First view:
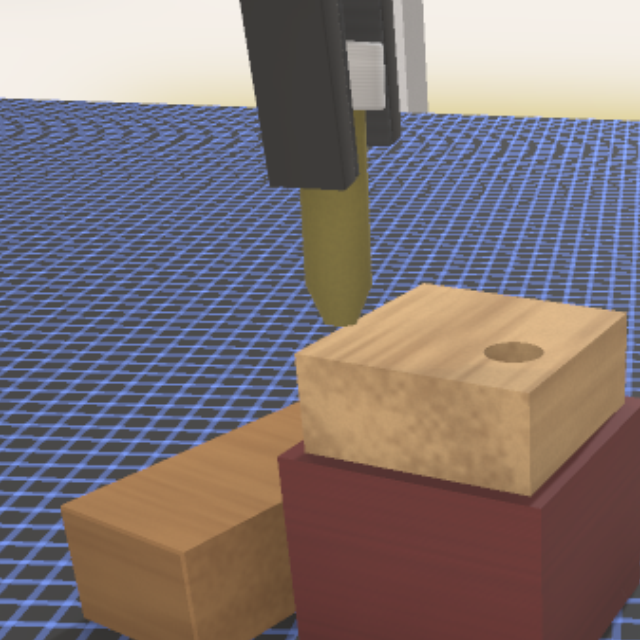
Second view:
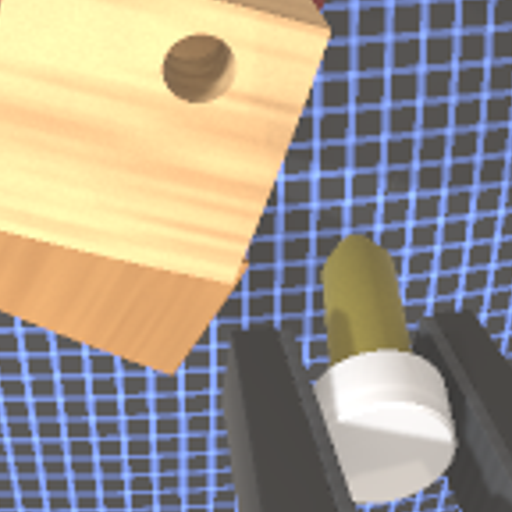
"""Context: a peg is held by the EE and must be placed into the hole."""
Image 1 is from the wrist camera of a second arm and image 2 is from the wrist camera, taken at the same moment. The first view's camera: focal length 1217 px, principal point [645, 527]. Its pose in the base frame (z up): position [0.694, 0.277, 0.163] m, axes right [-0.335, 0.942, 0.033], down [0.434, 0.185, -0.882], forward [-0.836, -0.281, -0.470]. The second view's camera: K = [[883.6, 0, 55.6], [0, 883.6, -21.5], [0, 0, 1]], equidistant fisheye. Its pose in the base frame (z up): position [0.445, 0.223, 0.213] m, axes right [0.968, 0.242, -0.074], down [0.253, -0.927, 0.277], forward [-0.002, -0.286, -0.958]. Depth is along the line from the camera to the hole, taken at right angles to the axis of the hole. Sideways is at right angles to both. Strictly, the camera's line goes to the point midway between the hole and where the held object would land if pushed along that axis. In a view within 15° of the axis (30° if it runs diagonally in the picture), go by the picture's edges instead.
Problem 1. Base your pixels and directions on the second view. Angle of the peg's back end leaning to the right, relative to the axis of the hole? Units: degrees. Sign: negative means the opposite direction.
-7
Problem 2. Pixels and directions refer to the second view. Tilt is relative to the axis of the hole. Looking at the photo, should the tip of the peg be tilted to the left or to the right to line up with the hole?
To the left.
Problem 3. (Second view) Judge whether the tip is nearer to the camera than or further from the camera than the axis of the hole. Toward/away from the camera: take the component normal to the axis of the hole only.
Further
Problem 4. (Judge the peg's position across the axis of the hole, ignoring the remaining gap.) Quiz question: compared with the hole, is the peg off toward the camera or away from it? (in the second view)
Away from it
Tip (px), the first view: [340, 323]
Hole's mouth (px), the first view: [513, 352]
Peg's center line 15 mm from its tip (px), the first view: [336, 241]
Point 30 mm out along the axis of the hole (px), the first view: [511, 209]
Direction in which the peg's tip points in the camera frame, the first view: [-0.04, 0.94, 0.35]
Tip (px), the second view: [354, 248]
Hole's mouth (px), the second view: [199, 69]
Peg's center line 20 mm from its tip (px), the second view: [365, 319]
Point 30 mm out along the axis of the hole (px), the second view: [216, 150]
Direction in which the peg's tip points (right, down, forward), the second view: [0.21, -0.28, 0.94]
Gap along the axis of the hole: 13.7 mm
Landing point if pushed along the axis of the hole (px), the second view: [338, 208]
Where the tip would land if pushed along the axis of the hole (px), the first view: [346, 391]
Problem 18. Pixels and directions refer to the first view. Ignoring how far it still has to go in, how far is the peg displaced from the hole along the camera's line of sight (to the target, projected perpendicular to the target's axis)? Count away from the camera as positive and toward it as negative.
-19.4 mm
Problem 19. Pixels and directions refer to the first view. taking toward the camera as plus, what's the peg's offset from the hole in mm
+19.4 mm
